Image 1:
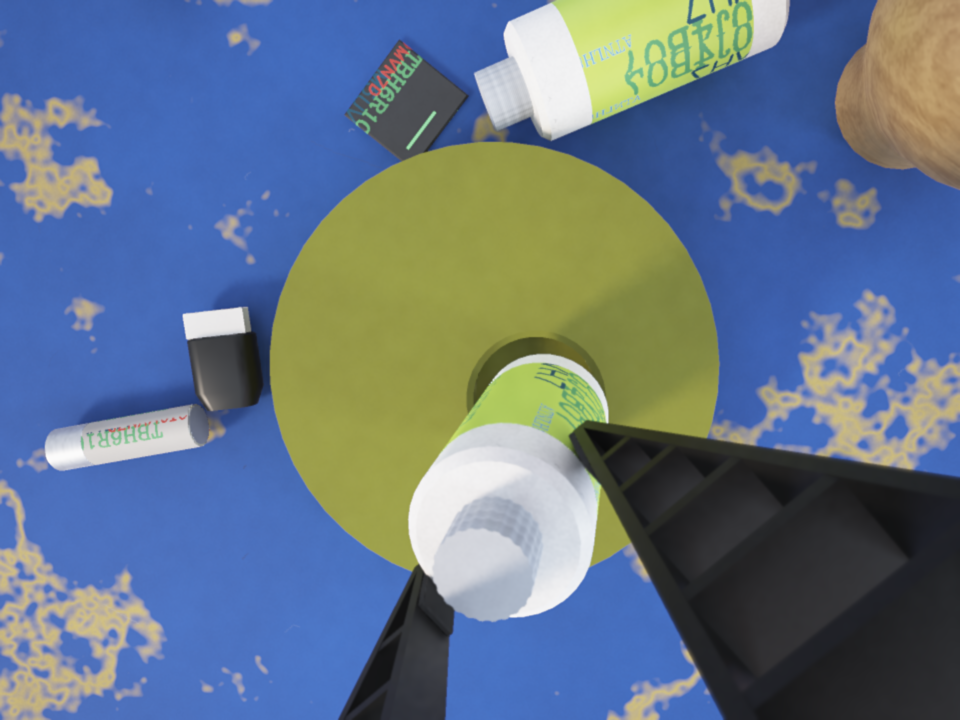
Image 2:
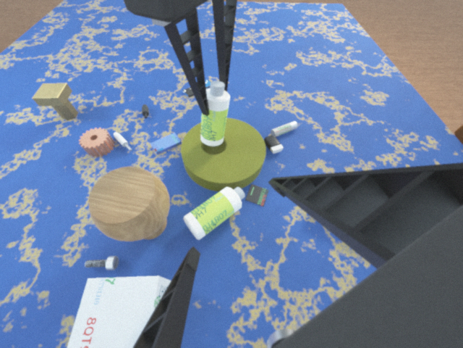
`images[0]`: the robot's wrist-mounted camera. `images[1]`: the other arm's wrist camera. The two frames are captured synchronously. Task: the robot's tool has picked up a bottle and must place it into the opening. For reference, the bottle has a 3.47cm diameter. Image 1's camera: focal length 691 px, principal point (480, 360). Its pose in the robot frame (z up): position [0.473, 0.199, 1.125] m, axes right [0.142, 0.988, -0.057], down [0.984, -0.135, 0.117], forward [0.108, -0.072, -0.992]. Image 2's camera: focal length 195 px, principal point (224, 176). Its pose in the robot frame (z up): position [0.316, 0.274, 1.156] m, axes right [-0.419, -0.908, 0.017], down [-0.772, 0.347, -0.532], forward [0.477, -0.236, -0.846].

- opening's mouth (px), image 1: (535, 400)
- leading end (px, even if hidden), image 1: (545, 412)
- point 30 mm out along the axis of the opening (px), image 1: (538, 420)
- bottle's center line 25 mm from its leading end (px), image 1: (533, 445)
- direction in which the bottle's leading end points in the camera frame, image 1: [0.22, -0.25, 0.94]
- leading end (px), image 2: (211, 139)
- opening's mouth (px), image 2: (214, 144)
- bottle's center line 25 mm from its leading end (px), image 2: (213, 125)
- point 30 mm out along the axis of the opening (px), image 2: (213, 130)
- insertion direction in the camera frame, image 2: [-0.02, 0.53, 0.85]
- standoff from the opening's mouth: 10.0 mm
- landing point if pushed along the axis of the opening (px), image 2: (212, 144)
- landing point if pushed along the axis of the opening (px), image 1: (544, 405)
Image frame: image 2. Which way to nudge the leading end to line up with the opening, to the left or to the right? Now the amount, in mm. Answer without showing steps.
2.9 mm right
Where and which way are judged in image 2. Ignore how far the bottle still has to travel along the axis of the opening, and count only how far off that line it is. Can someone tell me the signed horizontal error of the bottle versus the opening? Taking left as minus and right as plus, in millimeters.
-2.9 mm
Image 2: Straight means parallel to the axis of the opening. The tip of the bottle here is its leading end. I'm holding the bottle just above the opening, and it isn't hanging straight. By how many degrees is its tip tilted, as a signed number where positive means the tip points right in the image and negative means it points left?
-7°
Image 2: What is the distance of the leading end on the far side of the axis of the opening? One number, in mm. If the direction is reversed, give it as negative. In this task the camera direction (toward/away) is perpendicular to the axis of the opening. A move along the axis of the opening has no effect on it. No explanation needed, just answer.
1.1
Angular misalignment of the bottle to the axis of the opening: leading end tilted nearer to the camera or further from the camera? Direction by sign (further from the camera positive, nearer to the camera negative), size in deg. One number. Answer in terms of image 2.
-10
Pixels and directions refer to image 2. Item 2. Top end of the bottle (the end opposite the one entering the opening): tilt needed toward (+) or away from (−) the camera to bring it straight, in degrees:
10°
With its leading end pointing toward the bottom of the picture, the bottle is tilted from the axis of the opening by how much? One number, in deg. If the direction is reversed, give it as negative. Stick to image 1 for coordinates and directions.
-8
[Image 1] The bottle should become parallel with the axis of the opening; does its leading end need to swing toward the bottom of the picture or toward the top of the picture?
down
